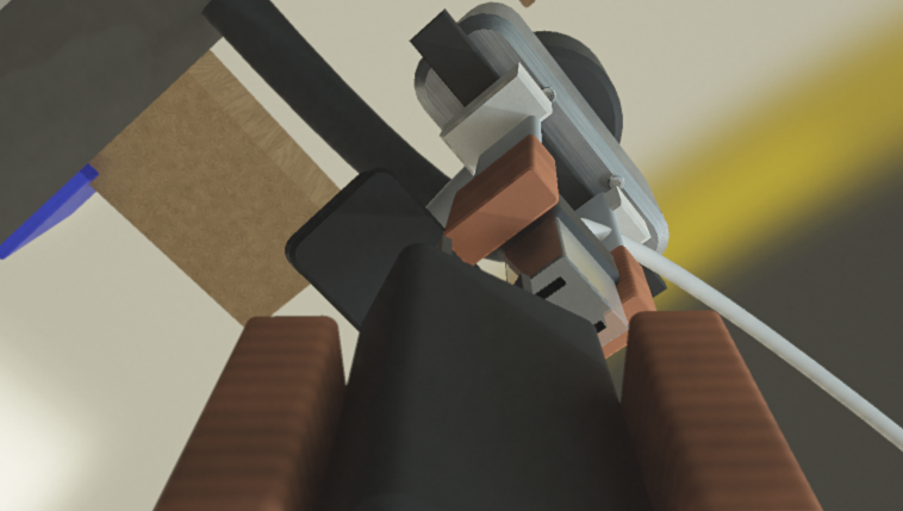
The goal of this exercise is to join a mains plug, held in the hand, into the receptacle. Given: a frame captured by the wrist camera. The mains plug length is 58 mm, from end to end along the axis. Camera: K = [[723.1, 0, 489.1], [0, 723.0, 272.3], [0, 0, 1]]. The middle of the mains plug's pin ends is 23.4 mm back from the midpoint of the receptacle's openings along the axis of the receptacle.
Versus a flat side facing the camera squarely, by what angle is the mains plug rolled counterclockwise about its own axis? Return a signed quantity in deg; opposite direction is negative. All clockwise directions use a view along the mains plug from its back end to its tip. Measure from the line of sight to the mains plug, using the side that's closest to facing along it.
-31
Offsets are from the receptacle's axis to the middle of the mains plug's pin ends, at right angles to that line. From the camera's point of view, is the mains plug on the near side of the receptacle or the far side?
The near side.
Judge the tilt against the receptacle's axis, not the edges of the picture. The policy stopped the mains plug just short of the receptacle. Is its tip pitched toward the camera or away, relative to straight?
Its tip is pitched away from the camera.
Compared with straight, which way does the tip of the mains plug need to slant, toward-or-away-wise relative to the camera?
Toward the camera
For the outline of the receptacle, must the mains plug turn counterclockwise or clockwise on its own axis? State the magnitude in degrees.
21 degrees clockwise
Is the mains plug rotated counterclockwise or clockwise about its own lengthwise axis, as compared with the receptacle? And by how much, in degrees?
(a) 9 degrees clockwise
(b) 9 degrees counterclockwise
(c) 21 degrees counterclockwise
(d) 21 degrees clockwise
c
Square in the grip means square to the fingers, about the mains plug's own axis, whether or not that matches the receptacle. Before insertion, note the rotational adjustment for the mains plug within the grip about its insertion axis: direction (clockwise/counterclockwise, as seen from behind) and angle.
Counterclockwise, 29°
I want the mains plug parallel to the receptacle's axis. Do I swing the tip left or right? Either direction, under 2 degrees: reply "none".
none
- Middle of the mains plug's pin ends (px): (476, 272)
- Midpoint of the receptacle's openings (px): (569, 312)
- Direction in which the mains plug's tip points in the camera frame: [-0.04, -0.45, 0.89]
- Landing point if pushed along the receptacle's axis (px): (476, 205)
